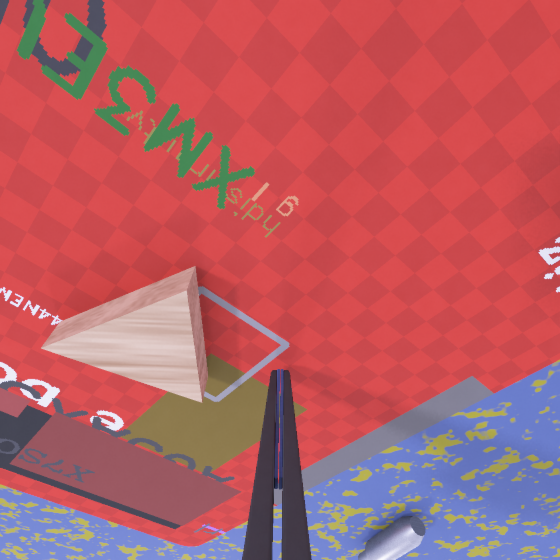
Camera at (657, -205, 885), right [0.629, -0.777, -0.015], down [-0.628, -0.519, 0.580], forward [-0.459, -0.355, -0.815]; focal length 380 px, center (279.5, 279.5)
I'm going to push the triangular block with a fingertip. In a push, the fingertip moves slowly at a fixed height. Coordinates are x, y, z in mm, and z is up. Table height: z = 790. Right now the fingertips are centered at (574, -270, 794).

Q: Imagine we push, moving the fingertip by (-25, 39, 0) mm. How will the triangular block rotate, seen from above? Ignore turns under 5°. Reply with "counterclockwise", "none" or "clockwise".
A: clockwise

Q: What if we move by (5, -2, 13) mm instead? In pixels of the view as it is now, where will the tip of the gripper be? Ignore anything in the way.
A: (295, 400)

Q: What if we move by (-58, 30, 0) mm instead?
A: (129, 416)
